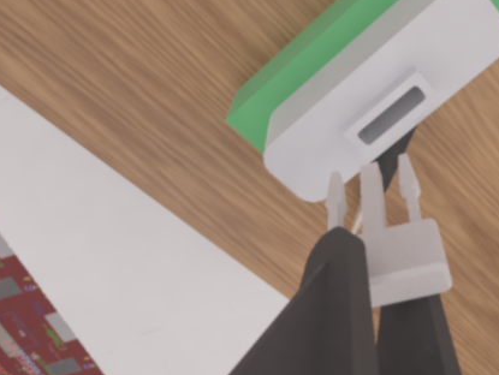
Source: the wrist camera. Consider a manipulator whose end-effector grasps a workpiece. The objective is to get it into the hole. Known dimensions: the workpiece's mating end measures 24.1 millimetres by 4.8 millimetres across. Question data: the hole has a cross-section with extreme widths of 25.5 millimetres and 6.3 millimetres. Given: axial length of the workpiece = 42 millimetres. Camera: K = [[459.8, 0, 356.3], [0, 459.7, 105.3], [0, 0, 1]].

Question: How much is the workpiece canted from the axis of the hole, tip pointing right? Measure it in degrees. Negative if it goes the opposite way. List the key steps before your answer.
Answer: Tip at [370, 169]
30 mm back along its center line: [376, 248]
If it were straight, that would be at [388, 239]
The difference has a component of 14.7 px left
At about 4.6 px/mm, that's 14.7 / 4.6 = 3.2 mm
Its rear end leans asin(3.2 / 30) = 6° that way, so its tip points right
Answer: +6

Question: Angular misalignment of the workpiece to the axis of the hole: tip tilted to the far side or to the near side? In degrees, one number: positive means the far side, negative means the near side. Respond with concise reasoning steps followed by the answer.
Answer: Tip at [370, 169]
30 mm back along its center line: [376, 248]
If it were straight, that would be at [388, 239]
The difference has a component of 5.3 px to the far side
At about 3.7 px/mm, that's 5.3 / 3.7 = 1.4 mm
Its rear end leans asin(1.4 / 30) = 3° that way, so its tip points to the near side
Answer: -3

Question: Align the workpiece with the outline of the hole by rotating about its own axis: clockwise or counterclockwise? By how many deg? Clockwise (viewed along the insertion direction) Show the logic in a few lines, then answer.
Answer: Across its tip, its midline runs from [333, 179] to [408, 160]
Matched to the hole, that would run from [341, 190] to [401, 147]
So it's rolled about 25° clockwise
Answer: counterclockwise, 25 deg

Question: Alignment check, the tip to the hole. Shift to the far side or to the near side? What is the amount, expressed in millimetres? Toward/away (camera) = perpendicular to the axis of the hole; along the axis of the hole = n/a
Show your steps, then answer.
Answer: Tip at [370, 169], hole at [391, 116]
Gap along the axis ≈ 24.8 mm
Pushed straight in, it lands at [360, 131]
Its miss has a component of 4.7 px to the far side
Scale that way ≈ 2.77 px/mm
Offset = 4.7 / 2.77 = 1.7 mm
Answer: near side, 1.7 mm

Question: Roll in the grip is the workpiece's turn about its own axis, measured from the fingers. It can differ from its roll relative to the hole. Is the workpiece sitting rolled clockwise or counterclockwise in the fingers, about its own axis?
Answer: clockwise
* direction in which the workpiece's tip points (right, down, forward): [-0.02, -0.45, 0.89]
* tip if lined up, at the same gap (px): [407, 151]
